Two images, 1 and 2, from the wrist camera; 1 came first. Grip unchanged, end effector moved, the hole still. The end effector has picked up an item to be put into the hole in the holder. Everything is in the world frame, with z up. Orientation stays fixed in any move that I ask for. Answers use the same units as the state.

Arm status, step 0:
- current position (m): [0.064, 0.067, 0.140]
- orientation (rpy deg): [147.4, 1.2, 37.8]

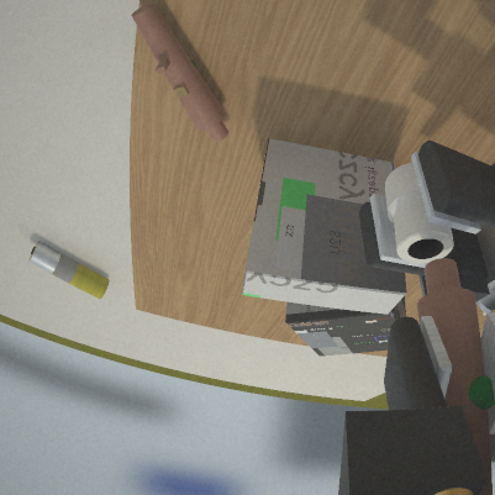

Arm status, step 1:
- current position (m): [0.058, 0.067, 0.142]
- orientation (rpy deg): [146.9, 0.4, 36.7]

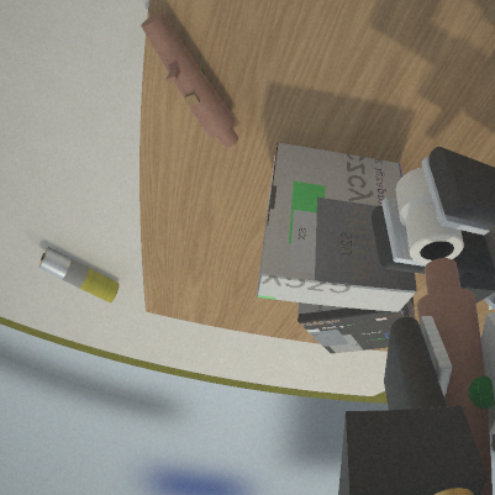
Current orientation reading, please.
[146.9, 0.4, 36.7]
